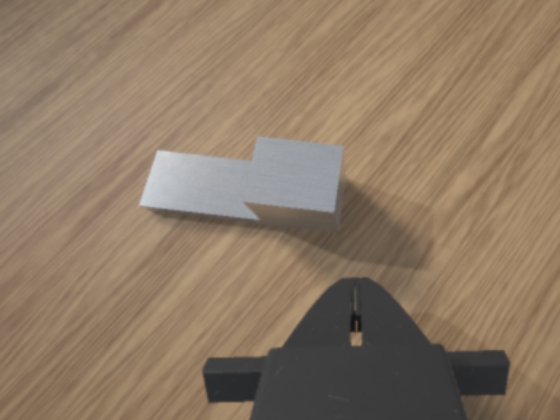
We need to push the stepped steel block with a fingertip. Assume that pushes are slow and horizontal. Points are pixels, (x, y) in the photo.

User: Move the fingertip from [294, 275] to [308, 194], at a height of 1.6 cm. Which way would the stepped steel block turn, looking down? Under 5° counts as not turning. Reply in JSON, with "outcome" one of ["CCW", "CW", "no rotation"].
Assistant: {"outcome": "CCW"}
